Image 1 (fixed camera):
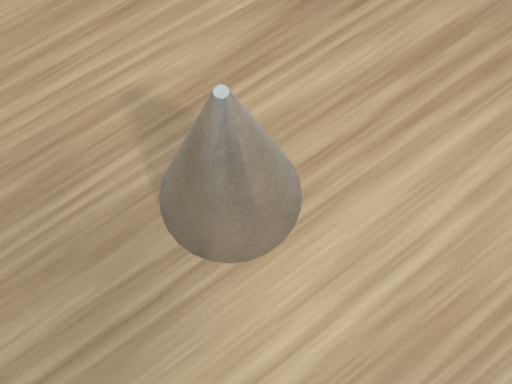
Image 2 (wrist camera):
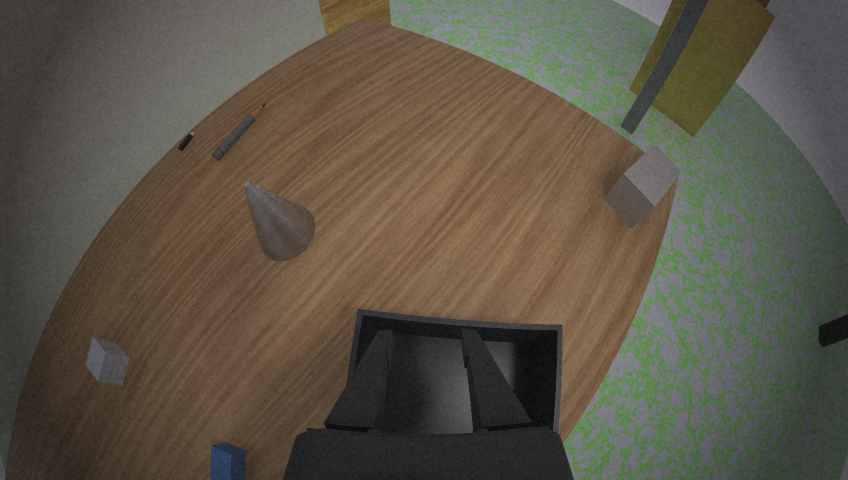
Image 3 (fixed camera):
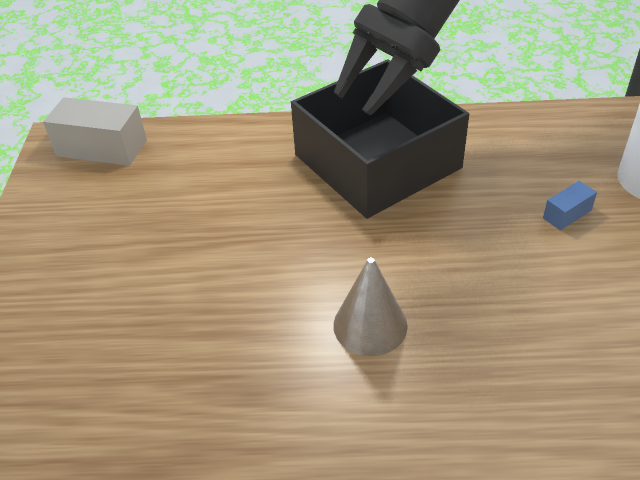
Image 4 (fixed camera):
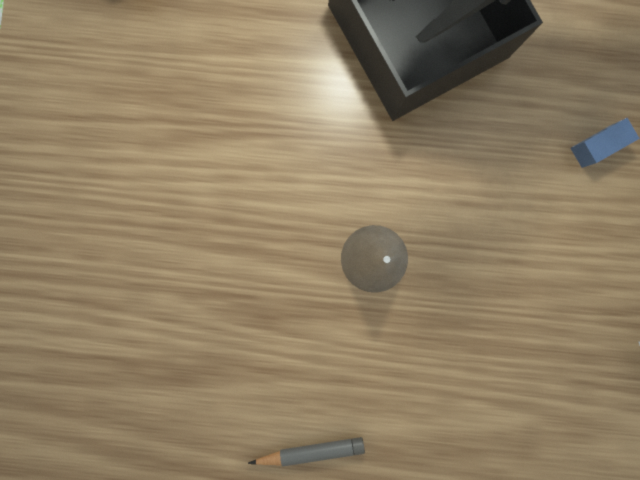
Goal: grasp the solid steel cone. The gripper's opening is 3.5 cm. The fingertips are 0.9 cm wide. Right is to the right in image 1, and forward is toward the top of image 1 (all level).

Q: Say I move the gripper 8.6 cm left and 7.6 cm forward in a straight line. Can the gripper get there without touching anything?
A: Yes
